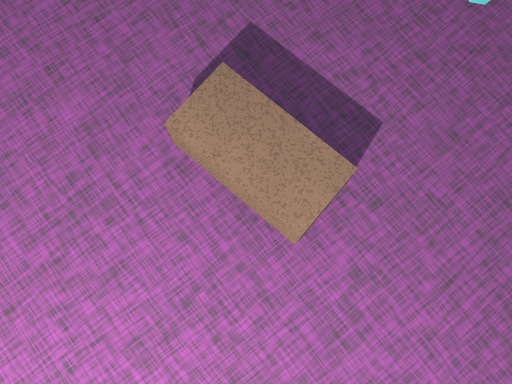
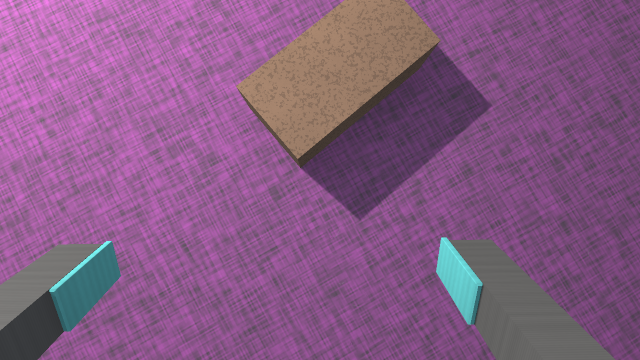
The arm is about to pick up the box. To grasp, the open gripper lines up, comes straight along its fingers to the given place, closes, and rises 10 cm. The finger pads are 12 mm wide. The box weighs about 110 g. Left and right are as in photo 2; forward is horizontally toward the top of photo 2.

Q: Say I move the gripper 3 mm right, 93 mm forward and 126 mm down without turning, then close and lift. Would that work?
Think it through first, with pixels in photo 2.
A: Open fingertips: [237, 98] and [368, 98]
Their height above the table: 46 mm
Way in: a finger hits the box at [369, 99].
Answer: No

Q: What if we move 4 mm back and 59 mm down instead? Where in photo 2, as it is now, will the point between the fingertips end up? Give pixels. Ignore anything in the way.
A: [291, 246]

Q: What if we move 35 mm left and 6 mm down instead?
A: [168, 253]

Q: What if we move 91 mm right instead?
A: [583, 255]

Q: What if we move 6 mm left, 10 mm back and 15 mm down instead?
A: [265, 278]

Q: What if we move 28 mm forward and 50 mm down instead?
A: [291, 178]

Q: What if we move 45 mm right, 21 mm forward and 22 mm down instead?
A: [407, 189]

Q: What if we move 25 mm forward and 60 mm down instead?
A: [293, 186]

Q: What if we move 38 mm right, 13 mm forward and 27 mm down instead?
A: [385, 211]
